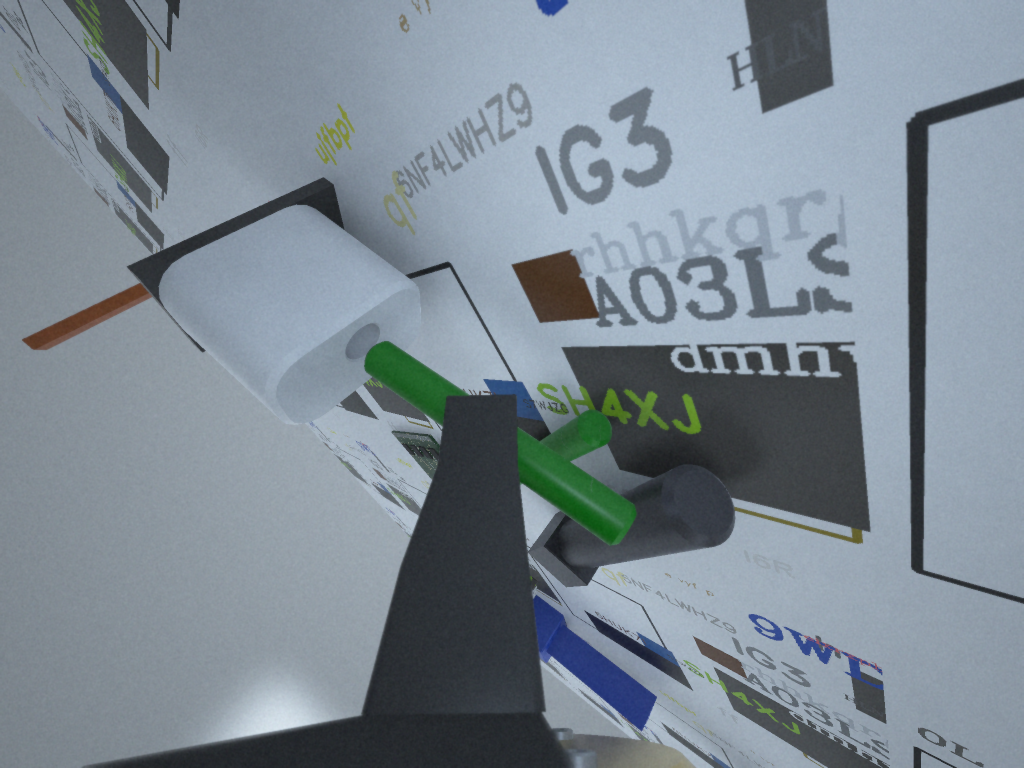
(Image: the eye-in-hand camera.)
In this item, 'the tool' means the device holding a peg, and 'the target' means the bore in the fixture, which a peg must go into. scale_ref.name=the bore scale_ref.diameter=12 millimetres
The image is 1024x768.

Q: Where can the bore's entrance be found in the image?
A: [364, 342]
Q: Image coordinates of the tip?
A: [376, 355]
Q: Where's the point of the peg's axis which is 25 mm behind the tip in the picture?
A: [444, 403]
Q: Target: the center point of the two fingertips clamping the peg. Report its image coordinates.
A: [484, 416]
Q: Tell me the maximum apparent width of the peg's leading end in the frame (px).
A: 29
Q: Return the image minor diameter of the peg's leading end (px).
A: 17
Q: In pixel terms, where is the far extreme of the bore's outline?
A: [373, 350]
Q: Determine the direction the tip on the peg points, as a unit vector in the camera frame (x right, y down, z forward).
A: [-0.81, -0.52, 0.28]
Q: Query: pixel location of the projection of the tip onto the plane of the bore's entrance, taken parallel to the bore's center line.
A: [364, 345]
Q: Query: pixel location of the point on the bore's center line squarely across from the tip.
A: [376, 352]
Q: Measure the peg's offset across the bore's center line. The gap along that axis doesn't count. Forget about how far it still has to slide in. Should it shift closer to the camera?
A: Yes
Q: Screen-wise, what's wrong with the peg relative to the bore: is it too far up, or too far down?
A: It's too far down on the screen.
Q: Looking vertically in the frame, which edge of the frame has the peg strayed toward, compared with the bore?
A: The bottom edge
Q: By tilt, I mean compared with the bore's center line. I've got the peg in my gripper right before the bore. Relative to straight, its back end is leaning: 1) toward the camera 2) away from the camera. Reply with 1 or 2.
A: 1
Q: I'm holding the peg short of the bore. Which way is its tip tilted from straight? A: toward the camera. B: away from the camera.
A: B
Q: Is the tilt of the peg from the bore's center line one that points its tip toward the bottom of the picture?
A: yes
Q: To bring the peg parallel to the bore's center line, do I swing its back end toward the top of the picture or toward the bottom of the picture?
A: down
